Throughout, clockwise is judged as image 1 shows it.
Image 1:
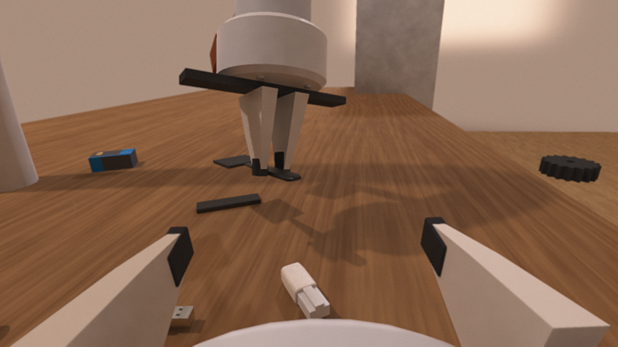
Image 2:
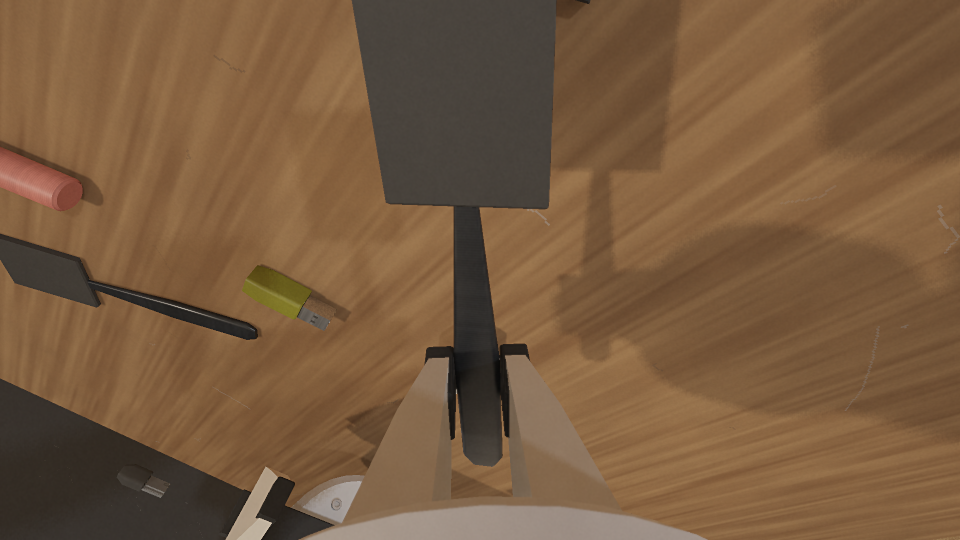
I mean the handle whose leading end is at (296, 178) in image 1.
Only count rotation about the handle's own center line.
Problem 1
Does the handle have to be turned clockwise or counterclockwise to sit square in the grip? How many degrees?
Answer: 12 deg clockwise
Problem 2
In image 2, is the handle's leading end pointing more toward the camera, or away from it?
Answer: Away
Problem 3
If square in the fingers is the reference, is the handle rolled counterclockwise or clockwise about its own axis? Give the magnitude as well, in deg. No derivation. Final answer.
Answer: 12 deg counterclockwise
